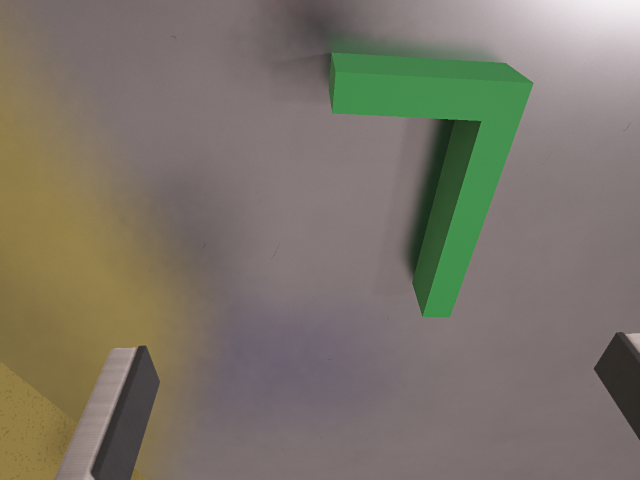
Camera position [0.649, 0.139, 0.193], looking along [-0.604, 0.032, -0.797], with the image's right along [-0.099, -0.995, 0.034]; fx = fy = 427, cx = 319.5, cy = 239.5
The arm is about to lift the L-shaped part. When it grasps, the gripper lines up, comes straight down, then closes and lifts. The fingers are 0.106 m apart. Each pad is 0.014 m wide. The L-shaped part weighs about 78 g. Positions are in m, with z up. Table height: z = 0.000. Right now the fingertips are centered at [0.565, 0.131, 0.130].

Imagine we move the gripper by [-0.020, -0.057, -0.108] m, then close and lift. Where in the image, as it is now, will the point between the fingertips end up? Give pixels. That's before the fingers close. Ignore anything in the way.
[470, 179]

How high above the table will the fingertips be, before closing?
0.023 m

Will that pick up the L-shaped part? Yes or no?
Yes
